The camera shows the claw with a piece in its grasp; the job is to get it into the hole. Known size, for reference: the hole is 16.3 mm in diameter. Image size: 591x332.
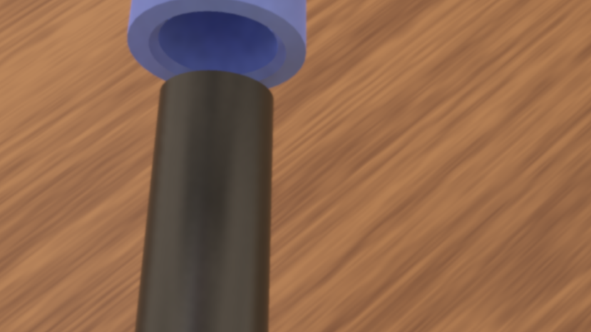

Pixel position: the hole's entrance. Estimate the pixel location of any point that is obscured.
[218, 52]

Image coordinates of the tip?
[217, 98]

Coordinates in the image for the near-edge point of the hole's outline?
[220, 17]

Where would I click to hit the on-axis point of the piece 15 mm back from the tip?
[210, 204]

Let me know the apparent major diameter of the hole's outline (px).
121

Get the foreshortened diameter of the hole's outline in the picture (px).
64

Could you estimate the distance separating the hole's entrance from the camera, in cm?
8.0 cm

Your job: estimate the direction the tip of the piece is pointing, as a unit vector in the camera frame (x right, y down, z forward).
[0.00, -0.93, 0.36]

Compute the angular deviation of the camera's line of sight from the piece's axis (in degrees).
62.7

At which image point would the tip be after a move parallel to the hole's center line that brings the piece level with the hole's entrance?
[219, 59]

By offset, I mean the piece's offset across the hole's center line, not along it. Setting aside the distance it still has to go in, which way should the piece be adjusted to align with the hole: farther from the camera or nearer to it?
Nearer

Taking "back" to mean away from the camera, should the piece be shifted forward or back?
forward
